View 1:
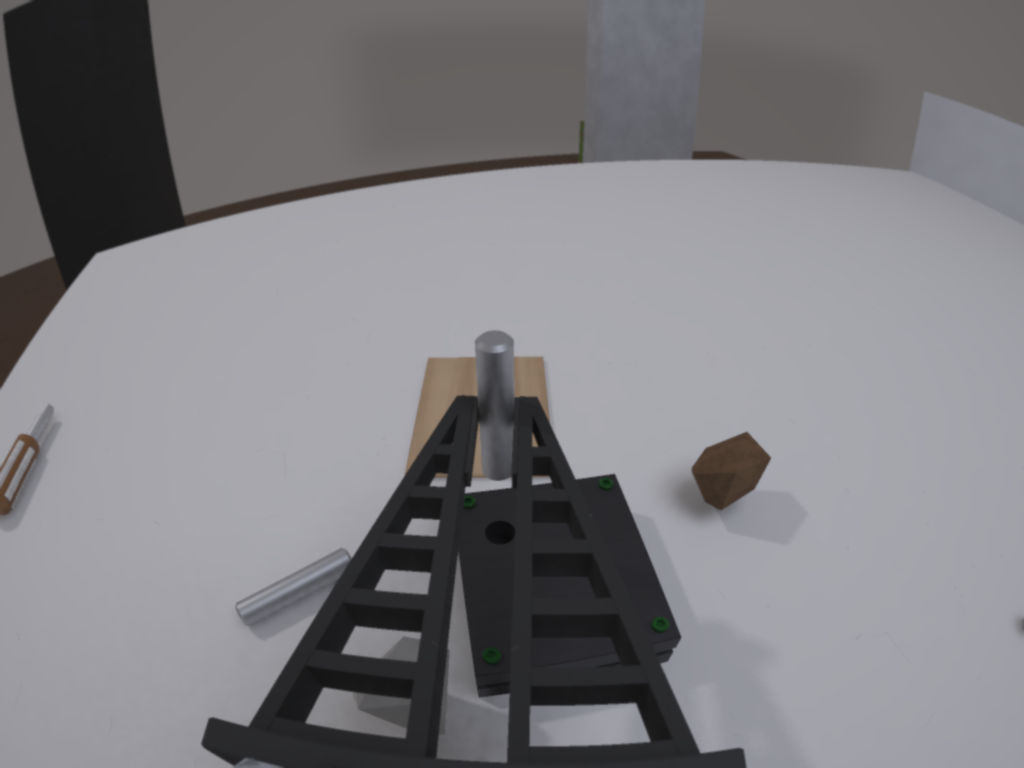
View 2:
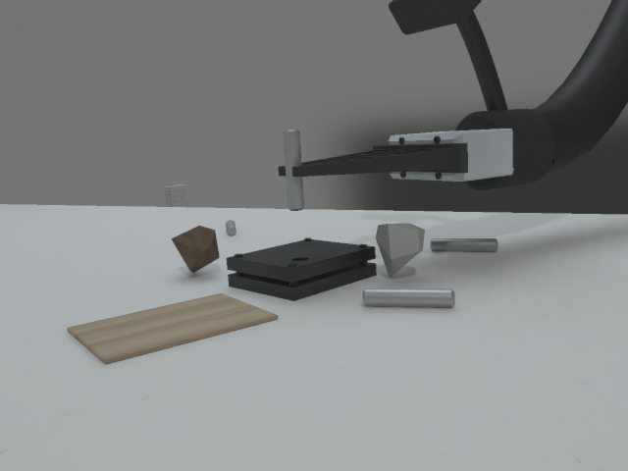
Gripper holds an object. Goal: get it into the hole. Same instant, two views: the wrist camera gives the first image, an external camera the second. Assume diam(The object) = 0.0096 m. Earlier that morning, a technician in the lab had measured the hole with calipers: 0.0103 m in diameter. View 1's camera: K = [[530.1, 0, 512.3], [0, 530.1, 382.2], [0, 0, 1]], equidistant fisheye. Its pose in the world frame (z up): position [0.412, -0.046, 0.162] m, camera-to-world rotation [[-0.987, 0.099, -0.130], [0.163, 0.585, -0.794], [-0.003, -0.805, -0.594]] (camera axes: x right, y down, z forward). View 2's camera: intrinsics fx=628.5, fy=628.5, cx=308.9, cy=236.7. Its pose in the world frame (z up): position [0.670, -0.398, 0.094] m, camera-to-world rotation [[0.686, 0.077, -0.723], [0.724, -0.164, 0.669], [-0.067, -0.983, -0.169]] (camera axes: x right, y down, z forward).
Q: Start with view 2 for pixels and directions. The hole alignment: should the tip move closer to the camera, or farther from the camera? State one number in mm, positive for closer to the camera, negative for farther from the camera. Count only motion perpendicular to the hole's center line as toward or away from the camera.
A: 0
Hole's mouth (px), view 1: [500, 532]
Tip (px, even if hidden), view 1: [498, 471]
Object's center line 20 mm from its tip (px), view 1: [496, 420]
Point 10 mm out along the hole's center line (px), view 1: [499, 513]
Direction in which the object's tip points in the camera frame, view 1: [0.00, 0.80, 0.60]
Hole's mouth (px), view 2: [300, 259]
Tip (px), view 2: [296, 210]
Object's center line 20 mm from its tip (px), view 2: [294, 175]
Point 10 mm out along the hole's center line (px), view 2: [299, 242]
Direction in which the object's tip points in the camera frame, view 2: [0.06, 0.98, 0.17]
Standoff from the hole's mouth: 29 mm
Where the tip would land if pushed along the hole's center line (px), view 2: [299, 259]
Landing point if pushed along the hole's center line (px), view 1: [500, 531]
